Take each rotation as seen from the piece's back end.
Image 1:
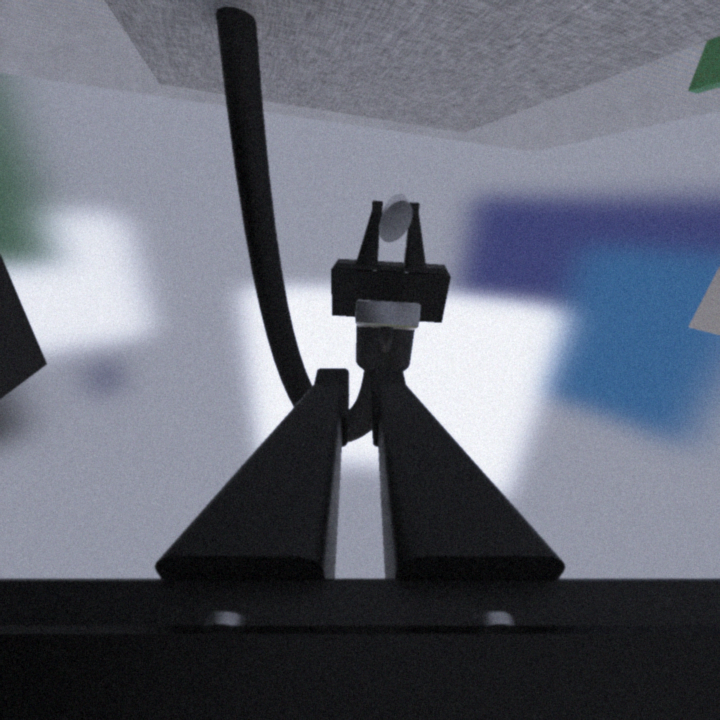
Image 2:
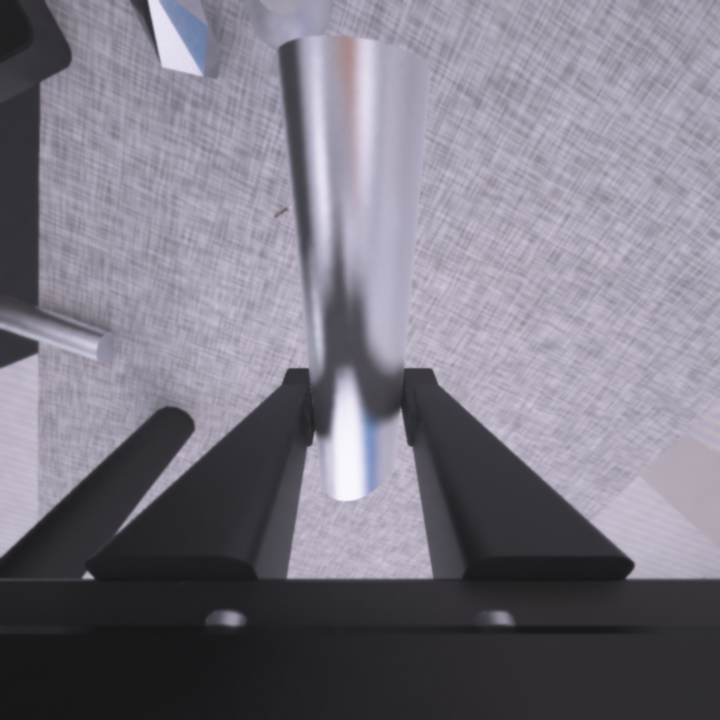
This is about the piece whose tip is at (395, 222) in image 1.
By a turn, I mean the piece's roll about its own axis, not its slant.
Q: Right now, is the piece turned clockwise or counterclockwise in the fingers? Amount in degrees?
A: Counterclockwise, 30 degrees
